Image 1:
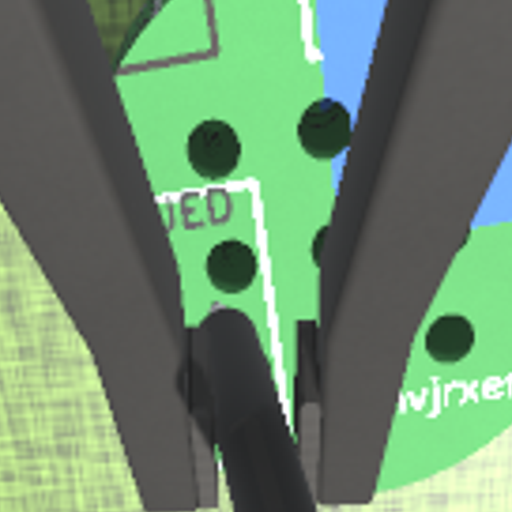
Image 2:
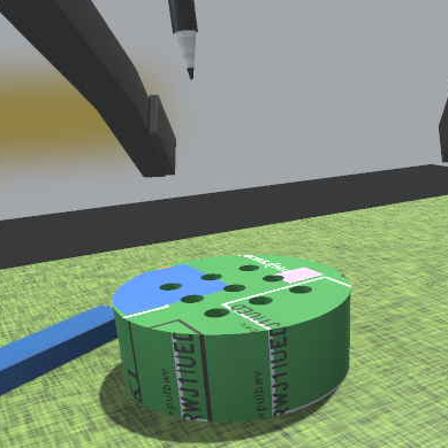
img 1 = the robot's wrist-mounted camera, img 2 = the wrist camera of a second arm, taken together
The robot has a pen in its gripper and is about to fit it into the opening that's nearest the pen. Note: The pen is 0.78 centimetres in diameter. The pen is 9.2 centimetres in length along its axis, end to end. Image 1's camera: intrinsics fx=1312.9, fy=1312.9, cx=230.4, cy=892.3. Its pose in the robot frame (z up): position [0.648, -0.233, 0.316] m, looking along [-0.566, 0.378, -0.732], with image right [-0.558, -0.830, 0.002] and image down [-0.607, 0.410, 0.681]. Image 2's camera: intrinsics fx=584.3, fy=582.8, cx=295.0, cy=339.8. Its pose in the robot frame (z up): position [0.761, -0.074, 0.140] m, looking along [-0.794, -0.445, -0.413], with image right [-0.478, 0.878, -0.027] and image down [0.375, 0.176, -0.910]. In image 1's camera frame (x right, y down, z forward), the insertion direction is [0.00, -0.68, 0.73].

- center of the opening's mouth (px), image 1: [213, 150]
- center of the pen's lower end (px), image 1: [215, 303]
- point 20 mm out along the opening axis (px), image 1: [212, 182]
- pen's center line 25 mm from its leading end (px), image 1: [236, 376]
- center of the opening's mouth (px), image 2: [216, 312]
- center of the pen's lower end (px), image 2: [191, 79]
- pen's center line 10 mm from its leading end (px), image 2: [187, 44]
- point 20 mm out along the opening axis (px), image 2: [212, 260]
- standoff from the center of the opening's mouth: 79.1 mm
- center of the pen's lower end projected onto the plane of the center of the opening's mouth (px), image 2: [213, 312]
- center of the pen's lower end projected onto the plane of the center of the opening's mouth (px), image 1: [218, 143]
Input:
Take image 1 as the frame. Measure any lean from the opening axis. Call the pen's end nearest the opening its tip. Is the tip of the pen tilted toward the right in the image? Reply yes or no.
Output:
no
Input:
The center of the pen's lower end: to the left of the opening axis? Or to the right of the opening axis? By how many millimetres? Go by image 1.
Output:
right, 0.9 mm
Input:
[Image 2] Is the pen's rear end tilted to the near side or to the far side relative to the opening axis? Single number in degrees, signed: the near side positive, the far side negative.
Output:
-5.2
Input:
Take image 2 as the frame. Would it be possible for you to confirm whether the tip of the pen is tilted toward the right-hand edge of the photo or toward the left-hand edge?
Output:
It is tilted toward the right-hand edge.
